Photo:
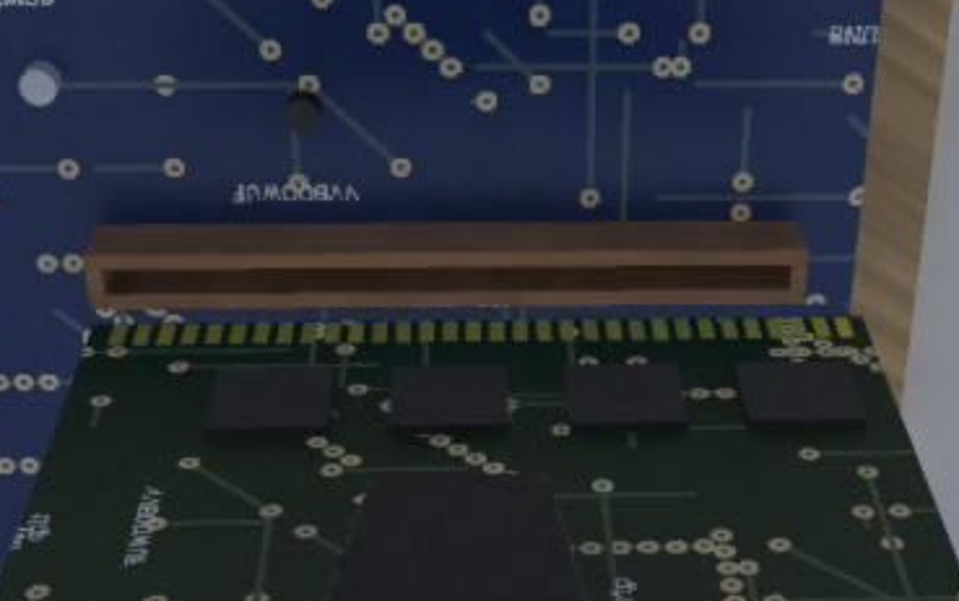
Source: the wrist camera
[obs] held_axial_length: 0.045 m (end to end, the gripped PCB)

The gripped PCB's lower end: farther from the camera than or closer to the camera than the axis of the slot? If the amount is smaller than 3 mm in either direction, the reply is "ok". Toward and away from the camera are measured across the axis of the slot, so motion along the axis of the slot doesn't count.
Closer

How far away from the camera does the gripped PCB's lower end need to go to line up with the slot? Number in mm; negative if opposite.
6.1

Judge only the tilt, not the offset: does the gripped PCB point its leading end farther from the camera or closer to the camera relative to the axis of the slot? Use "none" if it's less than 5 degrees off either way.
none
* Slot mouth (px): (450, 279)
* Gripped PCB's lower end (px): (482, 327)
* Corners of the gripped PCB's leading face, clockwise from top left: (108, 322), (847, 315), (846, 331), (110, 339)
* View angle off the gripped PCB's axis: 28 degrees
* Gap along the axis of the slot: 21.6 mm
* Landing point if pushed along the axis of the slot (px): (481, 223)
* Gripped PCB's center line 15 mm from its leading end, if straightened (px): (483, 414)
